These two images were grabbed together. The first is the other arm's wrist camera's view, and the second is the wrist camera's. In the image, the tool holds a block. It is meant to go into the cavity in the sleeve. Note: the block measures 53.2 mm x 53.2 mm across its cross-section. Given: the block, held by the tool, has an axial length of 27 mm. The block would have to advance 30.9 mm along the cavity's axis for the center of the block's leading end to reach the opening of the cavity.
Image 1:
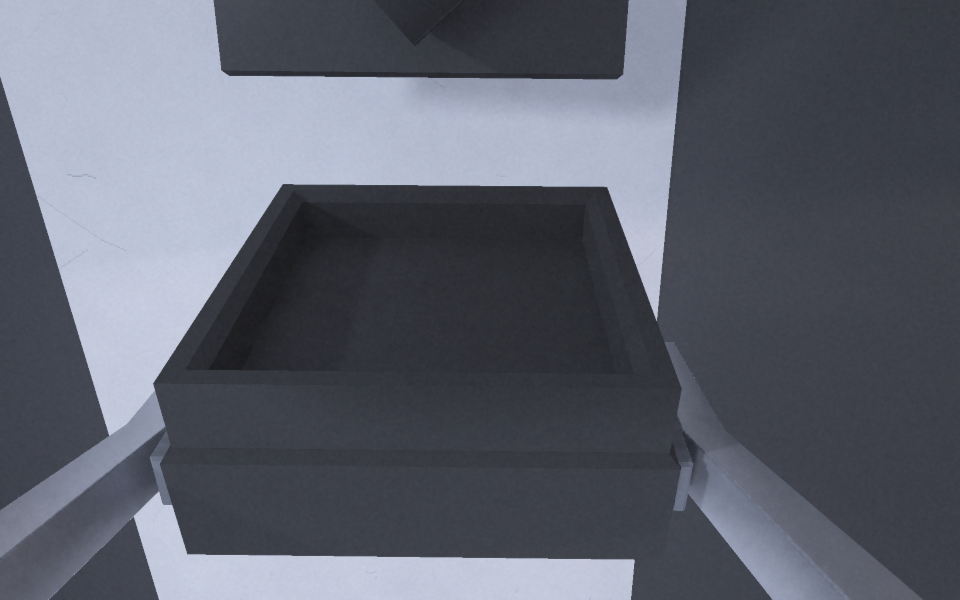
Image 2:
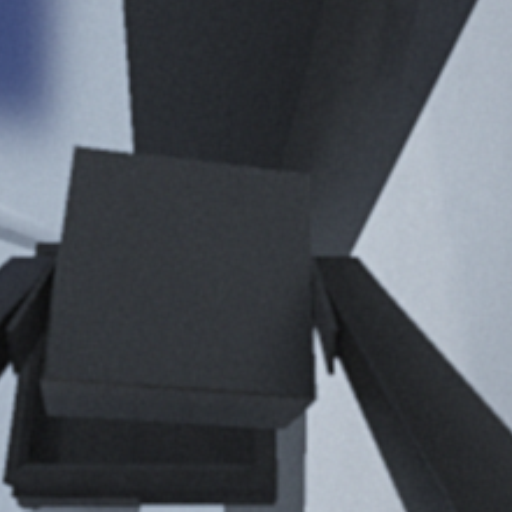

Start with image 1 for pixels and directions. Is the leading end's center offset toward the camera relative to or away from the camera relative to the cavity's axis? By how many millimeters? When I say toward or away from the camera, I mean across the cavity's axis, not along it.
away, 11 mm
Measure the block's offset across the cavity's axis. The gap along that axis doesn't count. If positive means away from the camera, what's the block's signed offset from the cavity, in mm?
+11 mm
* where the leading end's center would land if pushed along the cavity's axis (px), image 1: x=441, y=235
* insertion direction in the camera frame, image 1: [0.00, 0.86, 0.52]
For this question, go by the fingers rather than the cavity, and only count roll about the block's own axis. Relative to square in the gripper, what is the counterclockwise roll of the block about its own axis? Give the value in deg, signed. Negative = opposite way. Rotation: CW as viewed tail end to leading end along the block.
-1
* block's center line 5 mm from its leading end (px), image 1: x=437, y=36
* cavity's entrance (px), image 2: x=146, y=353
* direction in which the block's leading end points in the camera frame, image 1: [-0.01, 0.94, 0.35]
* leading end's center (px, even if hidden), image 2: x=175, y=313
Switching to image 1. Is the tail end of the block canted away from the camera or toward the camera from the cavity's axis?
away
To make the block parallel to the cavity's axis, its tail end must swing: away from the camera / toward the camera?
toward
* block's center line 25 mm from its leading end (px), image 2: x=188, y=268
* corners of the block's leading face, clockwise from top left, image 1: x=228, y=75, x=319, y=61, x=577, y=64, x=616, y=79
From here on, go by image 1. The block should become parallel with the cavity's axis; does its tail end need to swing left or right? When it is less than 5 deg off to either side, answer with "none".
none
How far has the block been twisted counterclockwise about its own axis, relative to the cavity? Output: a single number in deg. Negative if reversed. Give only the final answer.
-1
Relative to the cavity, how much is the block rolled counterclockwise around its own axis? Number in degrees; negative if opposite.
-1
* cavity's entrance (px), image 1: x=434, y=261
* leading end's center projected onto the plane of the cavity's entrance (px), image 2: x=183, y=355
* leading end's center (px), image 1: x=437, y=68
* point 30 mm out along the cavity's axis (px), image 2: x=132, y=311
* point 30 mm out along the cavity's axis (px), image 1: x=428, y=90
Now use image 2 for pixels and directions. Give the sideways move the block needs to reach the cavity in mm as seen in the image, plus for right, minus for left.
-10 mm
